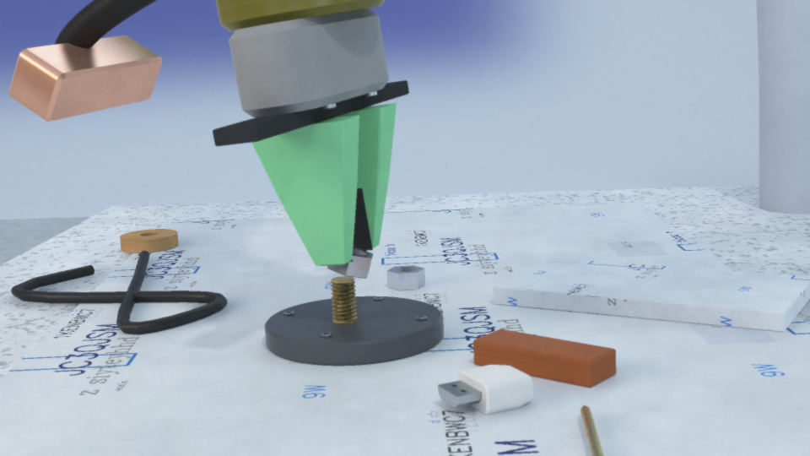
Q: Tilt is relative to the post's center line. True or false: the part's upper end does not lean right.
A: false

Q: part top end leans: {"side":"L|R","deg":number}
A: {"side":"R","deg":16.7}

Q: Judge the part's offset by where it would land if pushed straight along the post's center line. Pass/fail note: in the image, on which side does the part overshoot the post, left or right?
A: Right

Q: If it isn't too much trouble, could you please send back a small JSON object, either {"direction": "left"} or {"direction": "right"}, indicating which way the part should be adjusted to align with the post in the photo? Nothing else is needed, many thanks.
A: {"direction": "left"}
